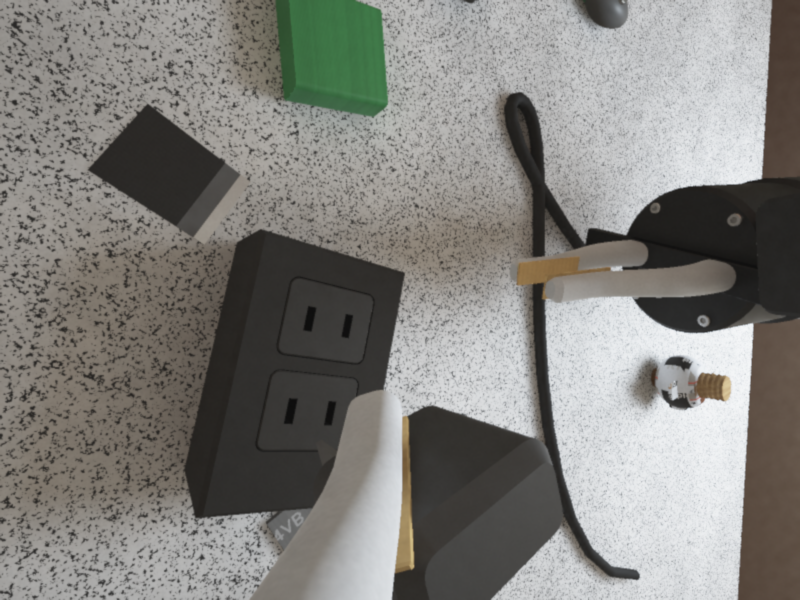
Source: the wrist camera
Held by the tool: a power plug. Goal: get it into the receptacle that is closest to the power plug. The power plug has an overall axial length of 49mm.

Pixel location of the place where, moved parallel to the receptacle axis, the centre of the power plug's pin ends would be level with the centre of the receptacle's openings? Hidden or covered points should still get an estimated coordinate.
(304, 410)

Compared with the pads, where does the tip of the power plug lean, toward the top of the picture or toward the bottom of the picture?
down

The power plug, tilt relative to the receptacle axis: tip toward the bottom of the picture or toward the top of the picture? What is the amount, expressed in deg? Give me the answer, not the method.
down, 1.9°

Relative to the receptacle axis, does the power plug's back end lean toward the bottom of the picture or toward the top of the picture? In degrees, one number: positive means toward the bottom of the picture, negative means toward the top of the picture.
-1.9

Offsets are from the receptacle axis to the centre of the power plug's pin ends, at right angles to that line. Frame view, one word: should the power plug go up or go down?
down

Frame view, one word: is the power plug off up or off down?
up

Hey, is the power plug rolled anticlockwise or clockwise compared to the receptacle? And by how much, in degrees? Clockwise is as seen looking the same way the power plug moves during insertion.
anticlockwise, 27.8°

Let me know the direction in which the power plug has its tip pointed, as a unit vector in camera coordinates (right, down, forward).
[-0.55, 0.02, 0.83]

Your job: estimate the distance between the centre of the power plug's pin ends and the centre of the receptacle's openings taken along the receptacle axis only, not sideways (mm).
28.6 mm

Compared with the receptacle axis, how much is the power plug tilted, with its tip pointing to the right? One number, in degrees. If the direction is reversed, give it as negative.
-0.3

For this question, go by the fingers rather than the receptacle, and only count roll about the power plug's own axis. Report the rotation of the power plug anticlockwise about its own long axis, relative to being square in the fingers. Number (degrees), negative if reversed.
-7.4

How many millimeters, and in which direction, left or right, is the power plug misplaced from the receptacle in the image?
2.0 mm, left

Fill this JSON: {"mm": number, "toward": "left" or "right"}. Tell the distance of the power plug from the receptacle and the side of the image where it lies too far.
{"mm": 2.0, "toward": "left"}

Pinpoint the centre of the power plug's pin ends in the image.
(345, 440)

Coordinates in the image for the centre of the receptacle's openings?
(311, 412)
